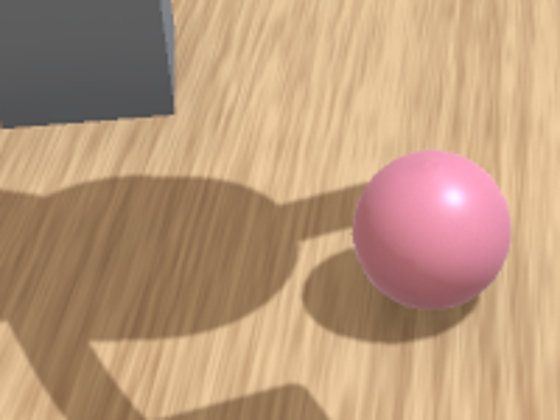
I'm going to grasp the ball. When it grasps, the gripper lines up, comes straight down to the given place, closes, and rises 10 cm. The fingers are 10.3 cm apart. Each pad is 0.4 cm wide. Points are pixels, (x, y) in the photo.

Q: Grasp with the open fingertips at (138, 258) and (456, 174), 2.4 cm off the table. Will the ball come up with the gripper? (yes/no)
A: no
